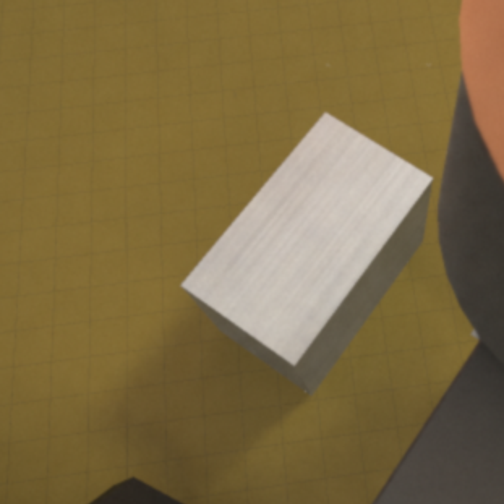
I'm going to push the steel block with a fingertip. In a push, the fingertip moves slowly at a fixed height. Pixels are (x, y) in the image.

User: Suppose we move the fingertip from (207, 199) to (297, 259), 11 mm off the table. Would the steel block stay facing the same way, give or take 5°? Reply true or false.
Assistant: true
